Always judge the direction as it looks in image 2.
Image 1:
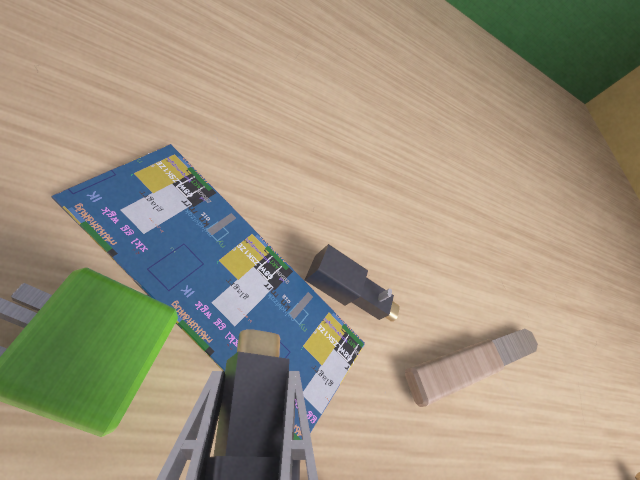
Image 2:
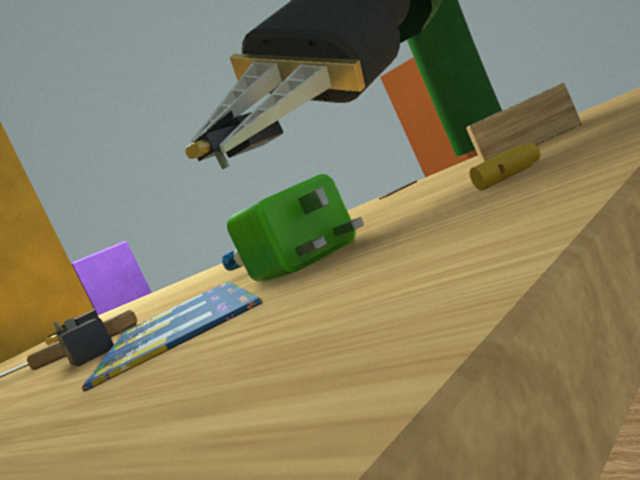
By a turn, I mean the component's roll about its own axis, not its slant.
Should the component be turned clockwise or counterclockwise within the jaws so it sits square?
Clockwise
